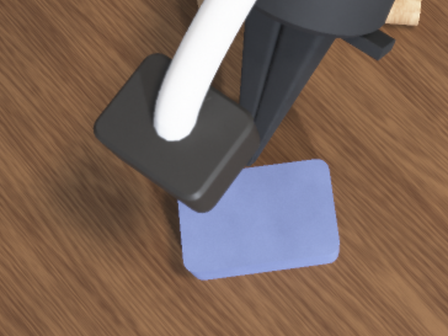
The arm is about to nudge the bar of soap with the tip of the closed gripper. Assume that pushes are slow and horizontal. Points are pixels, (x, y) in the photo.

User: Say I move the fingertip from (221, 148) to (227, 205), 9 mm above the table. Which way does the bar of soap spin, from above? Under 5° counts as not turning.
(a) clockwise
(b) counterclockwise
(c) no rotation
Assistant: b
